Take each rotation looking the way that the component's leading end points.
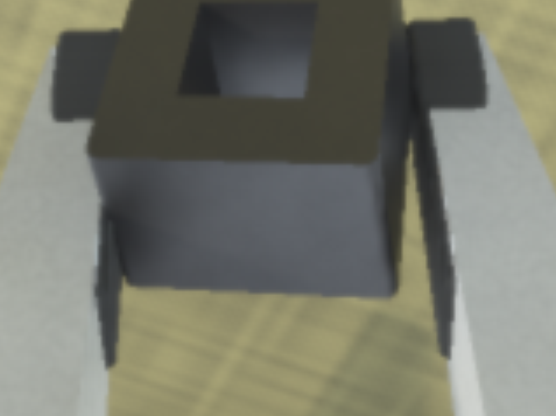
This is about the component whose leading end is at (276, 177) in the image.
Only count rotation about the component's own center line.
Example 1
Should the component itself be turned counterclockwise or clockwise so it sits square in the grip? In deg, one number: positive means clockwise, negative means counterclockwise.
-10
